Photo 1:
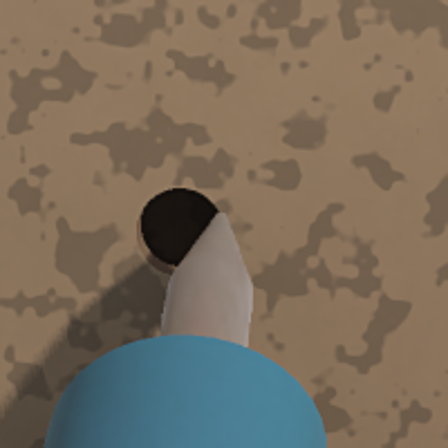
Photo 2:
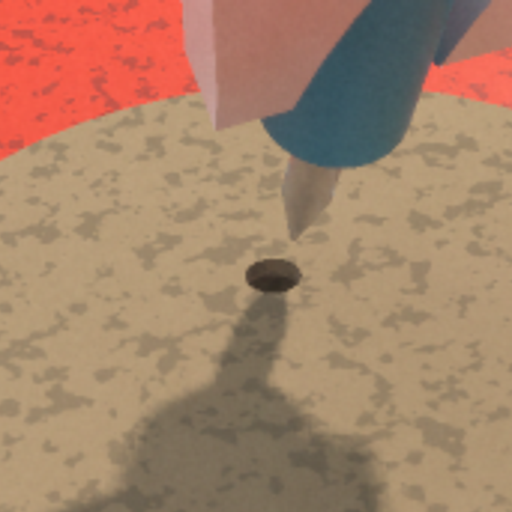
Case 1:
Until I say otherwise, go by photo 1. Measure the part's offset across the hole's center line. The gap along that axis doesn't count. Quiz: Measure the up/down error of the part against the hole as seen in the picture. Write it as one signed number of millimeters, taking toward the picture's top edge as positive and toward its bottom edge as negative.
+1.2 mm

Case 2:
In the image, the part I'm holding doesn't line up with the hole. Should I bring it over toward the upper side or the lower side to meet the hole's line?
lower

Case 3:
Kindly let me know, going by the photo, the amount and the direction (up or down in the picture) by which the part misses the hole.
Up, 1.2 mm

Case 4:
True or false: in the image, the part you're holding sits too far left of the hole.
False

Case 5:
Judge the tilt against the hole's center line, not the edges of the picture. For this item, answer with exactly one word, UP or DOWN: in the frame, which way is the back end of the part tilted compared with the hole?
DOWN
